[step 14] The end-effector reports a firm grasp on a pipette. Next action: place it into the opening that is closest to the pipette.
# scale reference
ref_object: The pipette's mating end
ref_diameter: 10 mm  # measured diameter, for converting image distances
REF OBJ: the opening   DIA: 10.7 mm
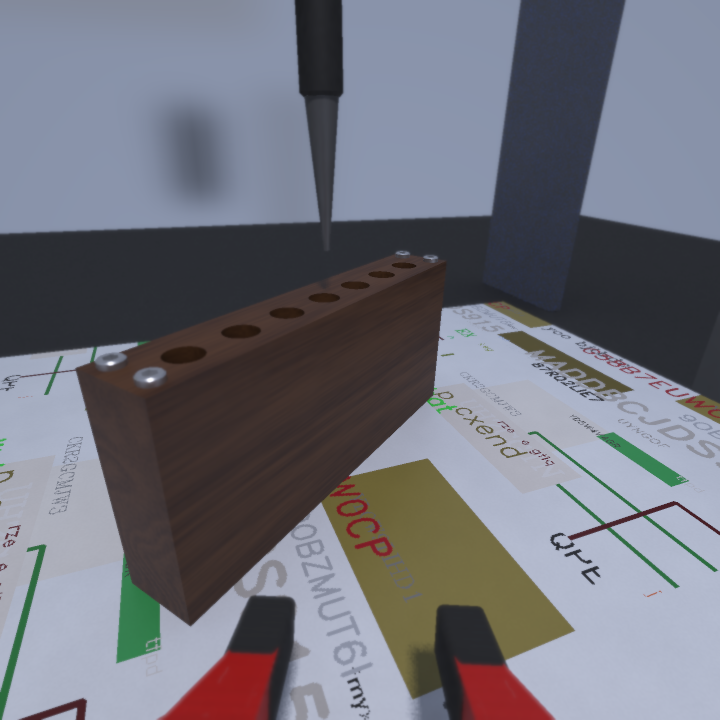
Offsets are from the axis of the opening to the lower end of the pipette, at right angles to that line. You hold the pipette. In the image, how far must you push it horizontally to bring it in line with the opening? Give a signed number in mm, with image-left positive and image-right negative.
+0.9 mm

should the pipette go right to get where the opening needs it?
no
